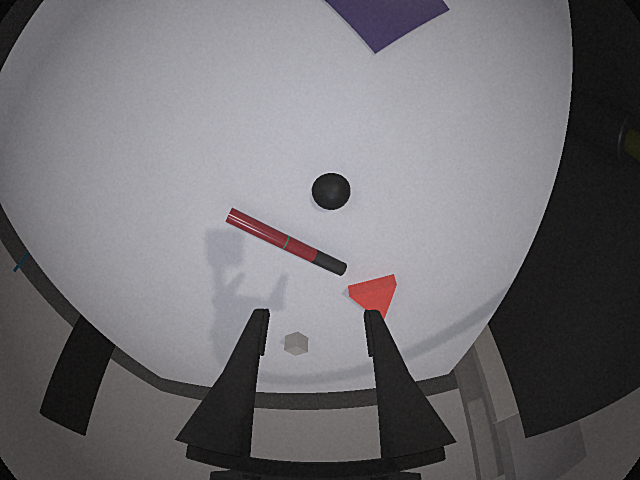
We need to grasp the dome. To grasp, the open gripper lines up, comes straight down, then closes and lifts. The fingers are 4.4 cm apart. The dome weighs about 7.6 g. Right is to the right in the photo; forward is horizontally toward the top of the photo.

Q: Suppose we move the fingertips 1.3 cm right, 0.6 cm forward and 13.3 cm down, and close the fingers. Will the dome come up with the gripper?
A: No
